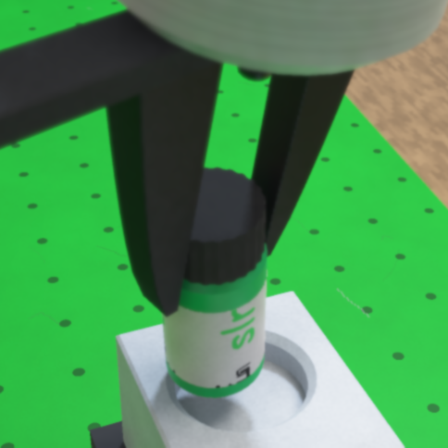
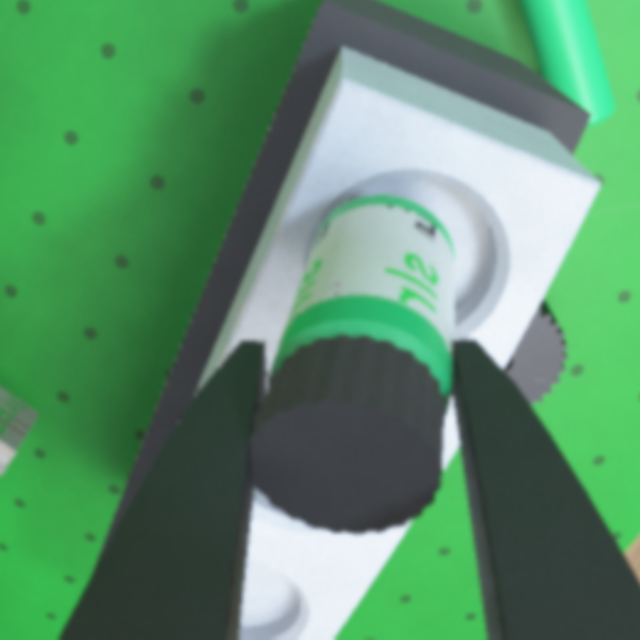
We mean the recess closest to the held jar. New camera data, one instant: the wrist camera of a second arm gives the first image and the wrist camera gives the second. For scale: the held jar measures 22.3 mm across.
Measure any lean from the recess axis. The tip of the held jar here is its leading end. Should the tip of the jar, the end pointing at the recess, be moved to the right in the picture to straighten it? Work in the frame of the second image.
No
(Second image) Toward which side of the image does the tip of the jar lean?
Right
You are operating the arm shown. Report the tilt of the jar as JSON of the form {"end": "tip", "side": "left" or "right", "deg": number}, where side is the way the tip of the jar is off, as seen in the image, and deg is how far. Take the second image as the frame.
{"end": "tip", "side": "right", "deg": 8.6}
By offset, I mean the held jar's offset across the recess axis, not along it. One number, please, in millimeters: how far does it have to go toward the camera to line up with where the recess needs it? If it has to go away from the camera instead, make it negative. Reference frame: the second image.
-5.2 mm
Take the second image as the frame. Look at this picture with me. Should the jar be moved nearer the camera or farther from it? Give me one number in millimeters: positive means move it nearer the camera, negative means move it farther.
-5.2 mm
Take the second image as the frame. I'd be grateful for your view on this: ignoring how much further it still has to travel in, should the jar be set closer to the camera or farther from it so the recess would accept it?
farther
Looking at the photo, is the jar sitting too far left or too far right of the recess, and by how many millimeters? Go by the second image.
Too far left, 3.3 mm
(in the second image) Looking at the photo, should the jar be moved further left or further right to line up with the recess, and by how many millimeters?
Further right, 3.3 mm
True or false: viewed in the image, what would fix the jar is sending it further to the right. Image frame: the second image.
True
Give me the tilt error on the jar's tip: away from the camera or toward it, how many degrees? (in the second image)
Toward the camera, 5.7°
